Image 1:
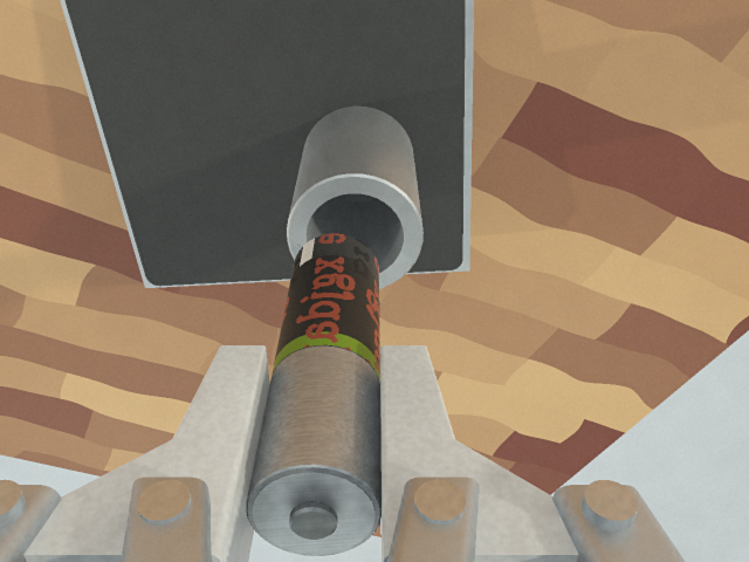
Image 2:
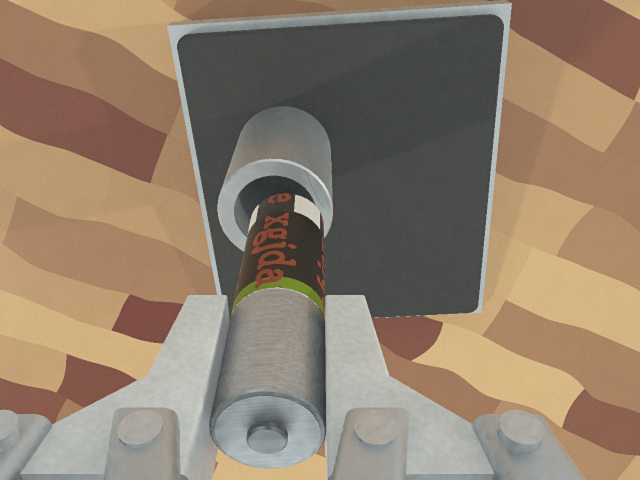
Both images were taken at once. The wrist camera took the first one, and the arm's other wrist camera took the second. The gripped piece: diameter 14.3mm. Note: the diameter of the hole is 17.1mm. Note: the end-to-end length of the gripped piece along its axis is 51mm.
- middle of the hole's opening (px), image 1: (355, 237)
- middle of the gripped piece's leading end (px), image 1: (336, 270)
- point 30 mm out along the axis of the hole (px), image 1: (350, 344)
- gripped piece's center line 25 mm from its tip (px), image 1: (327, 365)
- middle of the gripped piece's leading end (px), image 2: (287, 225)
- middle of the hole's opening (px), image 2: (275, 213)
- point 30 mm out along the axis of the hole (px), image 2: (262, 299)
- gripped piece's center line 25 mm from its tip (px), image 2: (279, 305)
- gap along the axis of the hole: 8.1 mm
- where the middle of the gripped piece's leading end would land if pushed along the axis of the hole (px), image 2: (289, 206)
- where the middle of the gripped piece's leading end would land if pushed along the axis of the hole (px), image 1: (338, 245)

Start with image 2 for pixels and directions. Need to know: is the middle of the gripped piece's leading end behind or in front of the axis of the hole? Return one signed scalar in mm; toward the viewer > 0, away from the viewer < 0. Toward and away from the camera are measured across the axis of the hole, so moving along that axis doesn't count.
2.1

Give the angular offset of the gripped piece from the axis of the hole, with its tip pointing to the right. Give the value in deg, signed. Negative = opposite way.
0

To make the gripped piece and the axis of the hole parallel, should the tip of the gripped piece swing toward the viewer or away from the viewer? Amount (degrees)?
1° away
